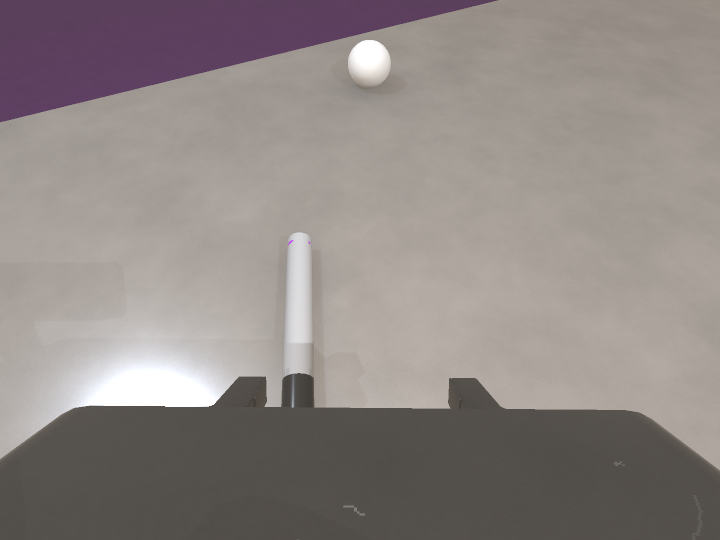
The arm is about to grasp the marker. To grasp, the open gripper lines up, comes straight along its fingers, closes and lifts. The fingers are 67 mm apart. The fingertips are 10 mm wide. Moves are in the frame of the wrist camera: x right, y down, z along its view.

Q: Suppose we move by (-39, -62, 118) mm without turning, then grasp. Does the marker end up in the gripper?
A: Yes.

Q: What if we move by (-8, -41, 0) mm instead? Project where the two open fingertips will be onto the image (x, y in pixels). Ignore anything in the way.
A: (244, 278) and (426, 280)

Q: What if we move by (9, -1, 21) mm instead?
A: (299, 371) and (460, 373)

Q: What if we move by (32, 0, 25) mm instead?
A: (354, 372) and (510, 373)
